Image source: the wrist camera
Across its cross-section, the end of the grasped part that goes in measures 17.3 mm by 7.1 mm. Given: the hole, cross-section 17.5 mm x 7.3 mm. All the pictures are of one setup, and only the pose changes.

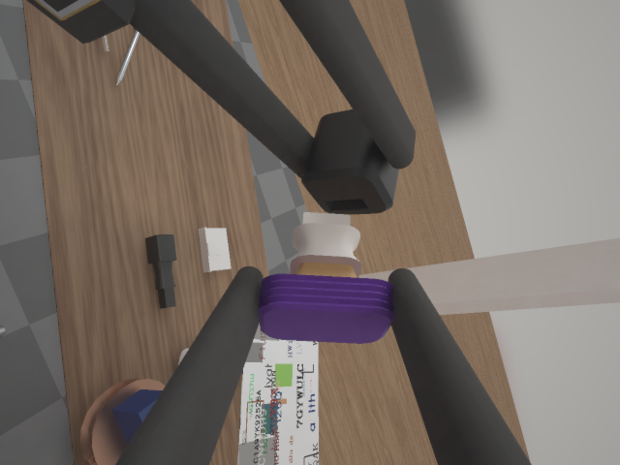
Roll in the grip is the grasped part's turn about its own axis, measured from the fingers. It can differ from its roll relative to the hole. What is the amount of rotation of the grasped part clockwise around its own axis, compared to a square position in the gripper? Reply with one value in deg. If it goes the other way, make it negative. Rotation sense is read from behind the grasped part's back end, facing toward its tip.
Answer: 5.0
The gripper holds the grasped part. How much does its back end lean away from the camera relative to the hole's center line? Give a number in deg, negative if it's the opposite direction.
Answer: -7.8
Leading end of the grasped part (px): (325,218)
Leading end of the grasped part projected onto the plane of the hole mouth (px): (333,188)

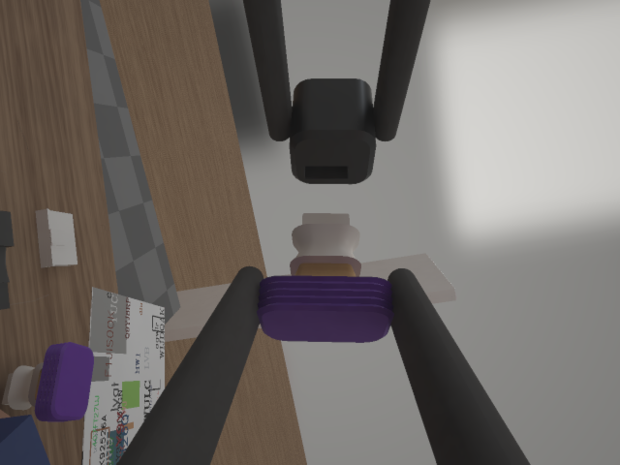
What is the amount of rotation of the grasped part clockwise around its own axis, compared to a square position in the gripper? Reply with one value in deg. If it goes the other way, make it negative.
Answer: 0.0
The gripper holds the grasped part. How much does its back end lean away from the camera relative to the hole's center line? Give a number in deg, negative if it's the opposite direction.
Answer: 0.0
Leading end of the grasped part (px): (325,218)
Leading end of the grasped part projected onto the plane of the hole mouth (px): (326,172)
